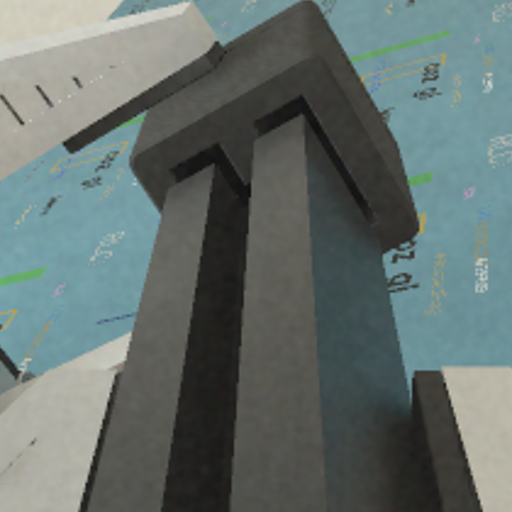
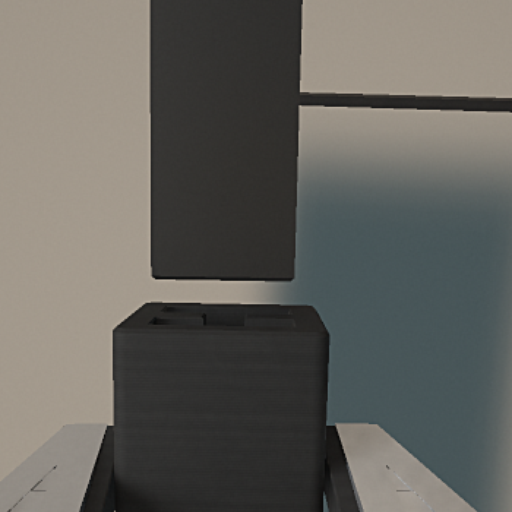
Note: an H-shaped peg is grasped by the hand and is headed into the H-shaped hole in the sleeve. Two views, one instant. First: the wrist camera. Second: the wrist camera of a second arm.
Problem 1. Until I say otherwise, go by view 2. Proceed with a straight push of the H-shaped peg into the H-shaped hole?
Yes. It's lined up and straight, so push it straight in.
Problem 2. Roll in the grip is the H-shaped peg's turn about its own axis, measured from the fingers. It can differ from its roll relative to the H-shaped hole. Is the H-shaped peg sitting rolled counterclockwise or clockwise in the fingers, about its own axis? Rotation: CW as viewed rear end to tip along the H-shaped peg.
counterclockwise
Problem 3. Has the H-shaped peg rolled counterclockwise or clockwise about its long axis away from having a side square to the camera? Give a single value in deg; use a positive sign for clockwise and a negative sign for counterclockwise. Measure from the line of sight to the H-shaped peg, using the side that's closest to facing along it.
+2.7
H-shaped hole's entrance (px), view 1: x=275, y=196
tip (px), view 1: x=274, y=213
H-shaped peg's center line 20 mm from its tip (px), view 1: x=273, y=314
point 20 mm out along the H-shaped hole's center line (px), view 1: x=272, y=290
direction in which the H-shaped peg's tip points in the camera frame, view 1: [0.02, -0.37, 0.93]
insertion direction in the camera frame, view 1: [0.03, -0.37, 0.93]
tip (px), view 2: x=225, y=275
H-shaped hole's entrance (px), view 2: x=224, y=315
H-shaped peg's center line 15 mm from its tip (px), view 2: x=227, y=119
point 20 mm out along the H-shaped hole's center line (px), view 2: x=227, y=110
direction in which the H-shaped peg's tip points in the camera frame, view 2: [-0.01, 0.98, 0.17]
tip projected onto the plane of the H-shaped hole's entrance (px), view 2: x=225, y=315
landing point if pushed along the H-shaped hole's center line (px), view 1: x=274, y=197
